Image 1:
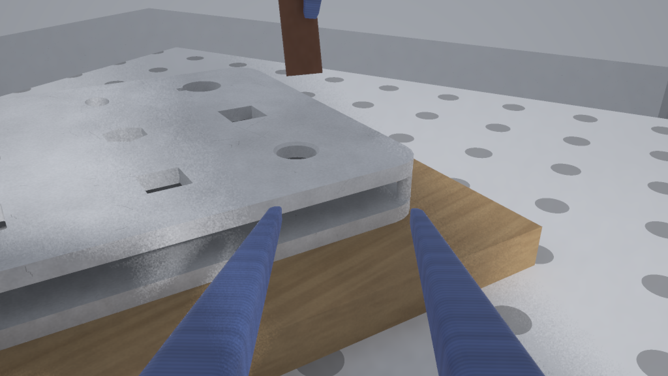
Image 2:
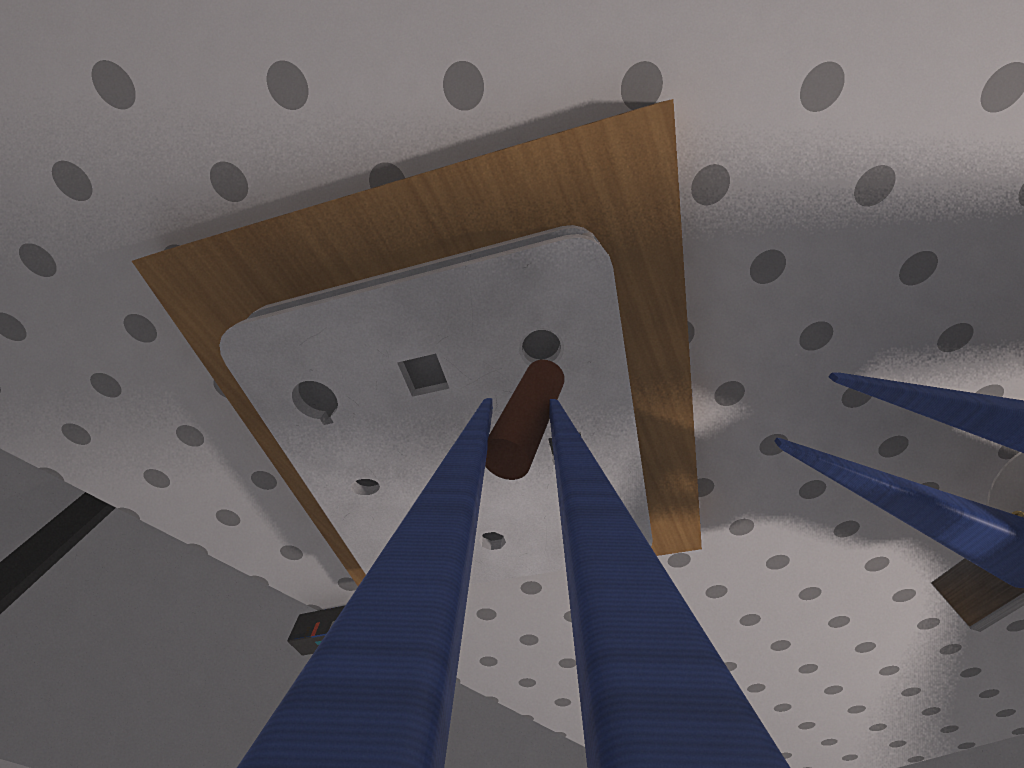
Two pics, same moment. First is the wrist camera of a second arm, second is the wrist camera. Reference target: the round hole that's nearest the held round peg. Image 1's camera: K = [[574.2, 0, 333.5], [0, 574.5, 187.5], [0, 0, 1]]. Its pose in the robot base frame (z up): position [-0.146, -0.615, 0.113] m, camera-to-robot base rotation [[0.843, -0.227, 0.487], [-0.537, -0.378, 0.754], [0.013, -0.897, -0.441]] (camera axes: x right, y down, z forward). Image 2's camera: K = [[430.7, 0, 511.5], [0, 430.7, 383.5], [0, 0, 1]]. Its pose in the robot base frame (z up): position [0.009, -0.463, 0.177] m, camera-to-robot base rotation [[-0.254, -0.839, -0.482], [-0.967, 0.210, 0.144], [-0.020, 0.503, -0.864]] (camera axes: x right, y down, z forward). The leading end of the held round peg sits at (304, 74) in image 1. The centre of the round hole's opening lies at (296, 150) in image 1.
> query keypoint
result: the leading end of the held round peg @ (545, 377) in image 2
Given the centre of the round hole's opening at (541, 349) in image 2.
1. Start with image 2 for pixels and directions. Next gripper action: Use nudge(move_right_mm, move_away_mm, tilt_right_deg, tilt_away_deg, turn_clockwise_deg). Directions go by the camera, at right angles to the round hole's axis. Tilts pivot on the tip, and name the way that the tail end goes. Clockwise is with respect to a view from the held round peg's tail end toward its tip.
nudge(-0.3, 3.2, 16, 1, 0)
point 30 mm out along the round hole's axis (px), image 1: (295, 64)
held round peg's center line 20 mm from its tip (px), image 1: (298, 11)
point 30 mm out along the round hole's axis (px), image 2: (545, 392)
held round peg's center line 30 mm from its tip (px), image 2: (516, 436)
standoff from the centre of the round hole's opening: 26.3 mm
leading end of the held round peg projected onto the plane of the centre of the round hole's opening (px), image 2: (541, 340)
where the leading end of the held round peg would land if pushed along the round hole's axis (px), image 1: (305, 149)
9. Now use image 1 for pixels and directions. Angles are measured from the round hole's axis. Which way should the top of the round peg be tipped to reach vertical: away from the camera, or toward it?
toward
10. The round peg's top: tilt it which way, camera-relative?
Toward the camera.
